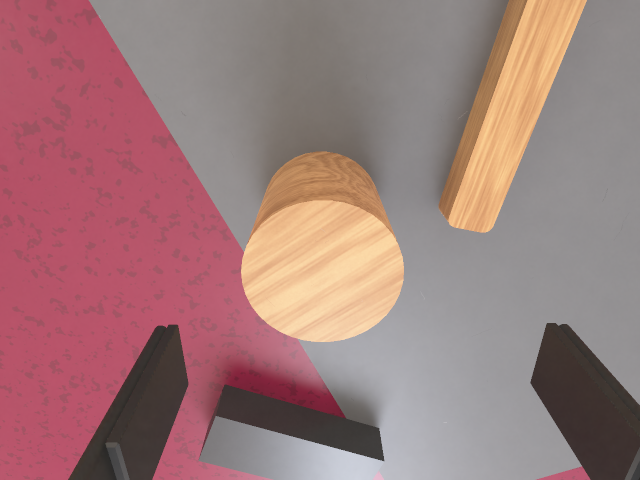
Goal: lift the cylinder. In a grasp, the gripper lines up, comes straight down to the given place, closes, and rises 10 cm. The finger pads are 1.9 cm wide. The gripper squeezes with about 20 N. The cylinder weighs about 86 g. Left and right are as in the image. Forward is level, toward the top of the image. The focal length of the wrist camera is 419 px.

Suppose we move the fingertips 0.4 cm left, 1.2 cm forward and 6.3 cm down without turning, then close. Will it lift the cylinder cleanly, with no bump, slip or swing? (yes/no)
yes

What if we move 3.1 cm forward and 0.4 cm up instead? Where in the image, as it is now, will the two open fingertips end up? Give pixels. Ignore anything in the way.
(157, 247) and (579, 246)
